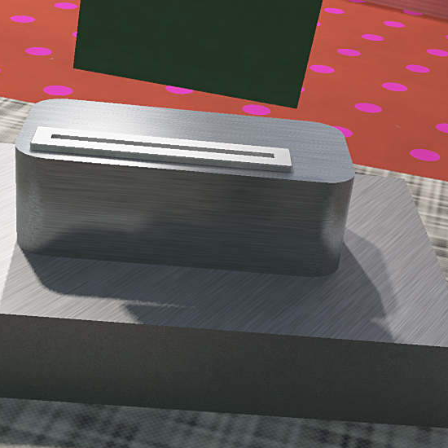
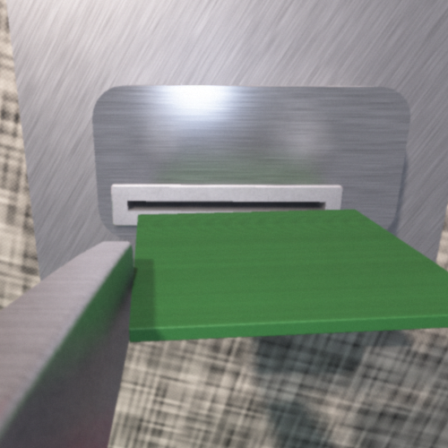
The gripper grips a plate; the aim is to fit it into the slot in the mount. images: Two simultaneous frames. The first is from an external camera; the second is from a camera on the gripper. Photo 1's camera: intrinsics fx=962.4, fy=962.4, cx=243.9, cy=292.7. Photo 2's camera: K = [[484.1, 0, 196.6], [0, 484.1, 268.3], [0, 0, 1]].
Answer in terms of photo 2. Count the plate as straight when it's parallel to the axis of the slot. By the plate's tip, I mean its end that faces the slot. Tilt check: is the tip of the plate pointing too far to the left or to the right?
left
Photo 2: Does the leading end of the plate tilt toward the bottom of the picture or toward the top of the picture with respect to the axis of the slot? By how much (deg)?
Up, 0.8°
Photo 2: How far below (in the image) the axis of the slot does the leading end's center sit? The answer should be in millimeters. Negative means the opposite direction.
-2
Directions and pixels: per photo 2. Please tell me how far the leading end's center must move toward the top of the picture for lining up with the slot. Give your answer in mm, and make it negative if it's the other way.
-2
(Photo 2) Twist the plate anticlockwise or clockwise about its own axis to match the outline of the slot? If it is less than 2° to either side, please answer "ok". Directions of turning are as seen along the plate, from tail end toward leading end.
ok
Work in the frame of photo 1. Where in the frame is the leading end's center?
(186, 87)
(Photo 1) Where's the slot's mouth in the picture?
(163, 146)
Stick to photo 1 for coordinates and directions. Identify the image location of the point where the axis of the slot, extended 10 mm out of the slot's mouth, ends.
(165, 115)
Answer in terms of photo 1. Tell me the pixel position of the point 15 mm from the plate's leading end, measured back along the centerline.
(195, 39)
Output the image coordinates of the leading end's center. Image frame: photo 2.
(248, 215)
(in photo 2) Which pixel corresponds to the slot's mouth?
(226, 206)
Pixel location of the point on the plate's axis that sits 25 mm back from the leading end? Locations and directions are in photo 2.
(266, 242)
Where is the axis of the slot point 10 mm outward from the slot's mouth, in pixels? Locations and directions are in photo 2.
(228, 213)
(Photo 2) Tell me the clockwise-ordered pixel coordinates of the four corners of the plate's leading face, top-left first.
(138, 214), (354, 209), (353, 217), (139, 222)
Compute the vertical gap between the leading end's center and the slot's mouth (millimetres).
19 mm
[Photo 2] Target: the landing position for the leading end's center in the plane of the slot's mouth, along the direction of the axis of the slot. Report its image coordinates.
(242, 201)
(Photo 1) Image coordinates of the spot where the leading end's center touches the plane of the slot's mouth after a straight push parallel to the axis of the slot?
(182, 145)
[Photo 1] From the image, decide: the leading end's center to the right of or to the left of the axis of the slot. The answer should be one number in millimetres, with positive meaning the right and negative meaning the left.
6
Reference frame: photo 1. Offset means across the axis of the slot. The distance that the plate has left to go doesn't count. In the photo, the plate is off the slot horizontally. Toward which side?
The right side
